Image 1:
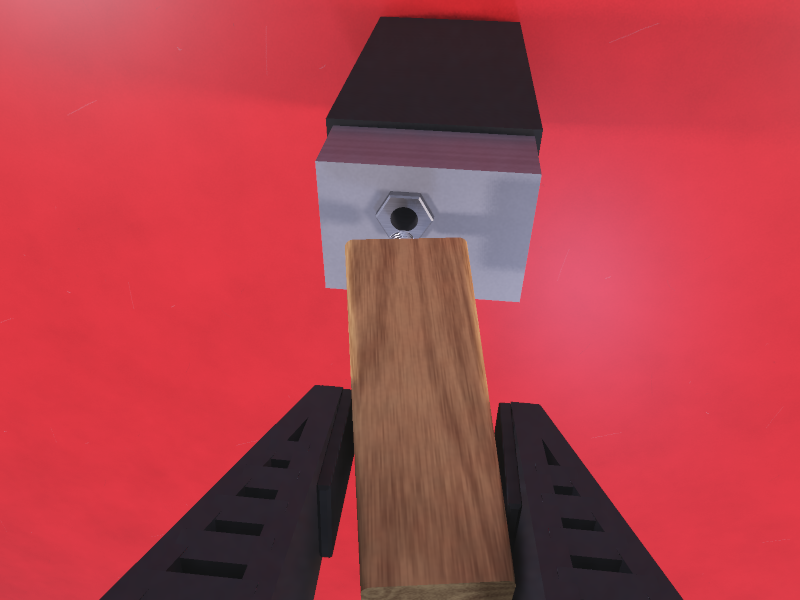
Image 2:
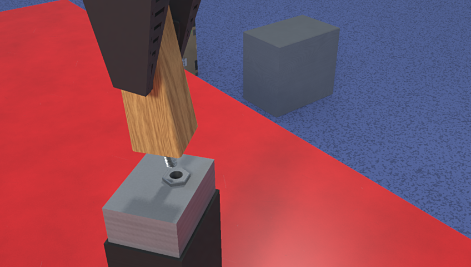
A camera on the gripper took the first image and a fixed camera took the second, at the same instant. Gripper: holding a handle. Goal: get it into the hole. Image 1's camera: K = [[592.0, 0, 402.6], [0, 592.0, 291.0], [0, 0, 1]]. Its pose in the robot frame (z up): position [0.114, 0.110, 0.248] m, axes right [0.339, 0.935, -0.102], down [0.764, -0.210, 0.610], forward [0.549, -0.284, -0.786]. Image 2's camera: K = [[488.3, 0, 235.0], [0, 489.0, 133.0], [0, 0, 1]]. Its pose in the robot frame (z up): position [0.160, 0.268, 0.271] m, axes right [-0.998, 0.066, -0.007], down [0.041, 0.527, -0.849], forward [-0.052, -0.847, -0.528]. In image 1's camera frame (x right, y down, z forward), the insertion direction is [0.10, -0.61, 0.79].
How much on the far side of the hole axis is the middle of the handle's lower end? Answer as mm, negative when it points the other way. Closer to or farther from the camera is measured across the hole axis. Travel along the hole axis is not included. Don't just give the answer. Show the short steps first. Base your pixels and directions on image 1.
Image 1: tip at [401, 240], hole at [404, 219]
Image 2: tip at [171, 164], hole at [176, 174]
Let g be the gap along the axis, d the offset away from image 1's camera, and s the offset to the right in image 1
s ≈ 0.3 mm
In image 1 it looks 4.8 mm out along the axis: 0.52 g + 0.85 d = 4.8
In image 2 it looks 5.4 mm out along the axis: 0.81 g + 0.33 d - 0.49 s = 5.4
Solving: g = 6.1 mm, d = 1.9 mm
=> 1.9

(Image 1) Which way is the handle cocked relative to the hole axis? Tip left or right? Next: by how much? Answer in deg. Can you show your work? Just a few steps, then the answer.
Tip at [401, 240]
50 mm back along its center line: [416, 412]
If it were straight, that would be at [369, 407]
The difference has a component of 47.8 px right
At about 6.13 px/mm, that's 47.8 / 6.13 = 7.8 mm
Its rear end leans asin(7.8 / 50) = 9° that way, so its tip points left
=> Left, 9°
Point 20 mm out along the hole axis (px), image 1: [394, 268]
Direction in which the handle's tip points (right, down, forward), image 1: [-0.05, -0.63, 0.77]
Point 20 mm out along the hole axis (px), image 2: [173, 140]
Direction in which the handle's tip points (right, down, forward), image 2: [0.07, 0.76, 0.64]
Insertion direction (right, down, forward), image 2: [0.01, 0.85, 0.53]
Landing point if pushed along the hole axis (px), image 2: [172, 174]
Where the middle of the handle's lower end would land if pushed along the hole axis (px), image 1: [403, 226]

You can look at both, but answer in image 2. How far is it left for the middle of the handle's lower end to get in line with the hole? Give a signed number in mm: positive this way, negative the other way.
-1.8

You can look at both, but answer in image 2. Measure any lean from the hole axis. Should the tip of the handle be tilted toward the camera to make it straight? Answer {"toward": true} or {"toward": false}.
{"toward": true}

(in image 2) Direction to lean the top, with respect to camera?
Away from the camera.
